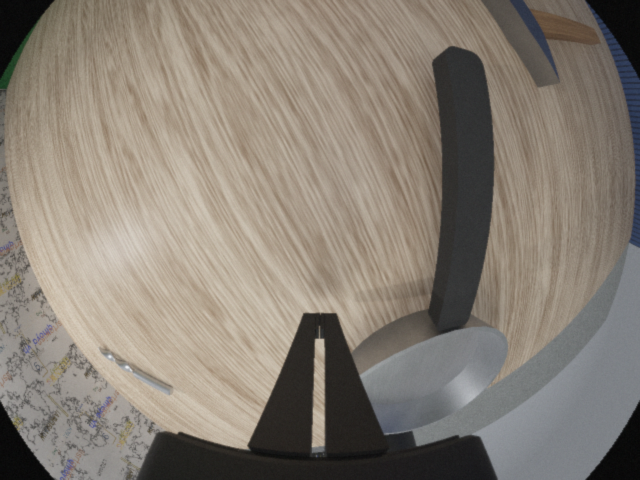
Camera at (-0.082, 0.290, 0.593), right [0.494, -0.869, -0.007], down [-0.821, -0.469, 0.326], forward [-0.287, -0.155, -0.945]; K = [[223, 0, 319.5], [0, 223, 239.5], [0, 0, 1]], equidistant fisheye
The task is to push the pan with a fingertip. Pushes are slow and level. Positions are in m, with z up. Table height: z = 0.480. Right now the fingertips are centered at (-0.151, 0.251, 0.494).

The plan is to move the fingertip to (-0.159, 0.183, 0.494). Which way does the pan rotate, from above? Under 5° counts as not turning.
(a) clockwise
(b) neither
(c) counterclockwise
b

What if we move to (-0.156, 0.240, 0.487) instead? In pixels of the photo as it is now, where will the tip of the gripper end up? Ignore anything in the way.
(332, 321)
